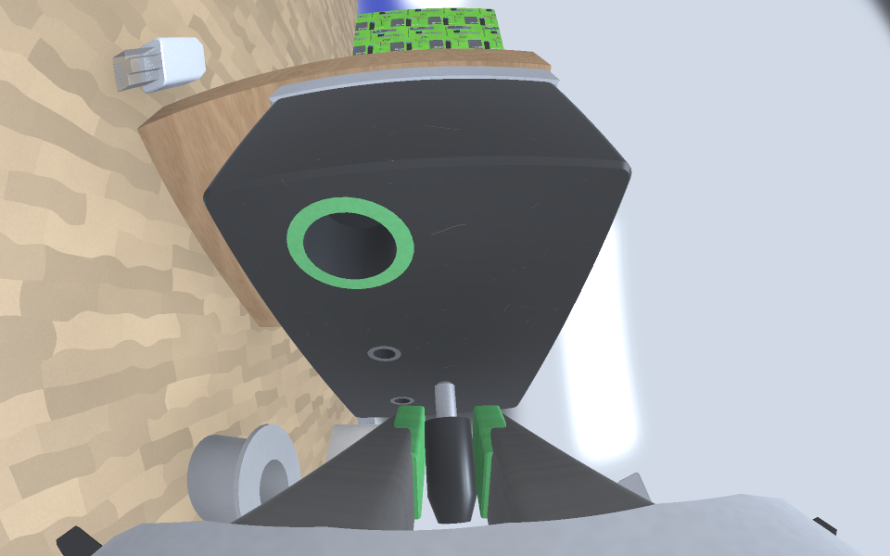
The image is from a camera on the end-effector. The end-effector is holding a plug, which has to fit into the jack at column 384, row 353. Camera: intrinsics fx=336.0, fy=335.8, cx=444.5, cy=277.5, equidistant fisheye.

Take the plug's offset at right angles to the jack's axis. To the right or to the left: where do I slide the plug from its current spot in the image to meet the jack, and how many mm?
To the left, 15.7 mm
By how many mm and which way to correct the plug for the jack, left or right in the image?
15.7 mm left
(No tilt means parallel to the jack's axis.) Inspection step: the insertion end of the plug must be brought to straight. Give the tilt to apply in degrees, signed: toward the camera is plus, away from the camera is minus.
-2°
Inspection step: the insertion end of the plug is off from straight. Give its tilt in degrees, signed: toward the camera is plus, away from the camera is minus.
2°
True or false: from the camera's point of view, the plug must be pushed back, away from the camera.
False
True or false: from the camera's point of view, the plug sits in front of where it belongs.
False
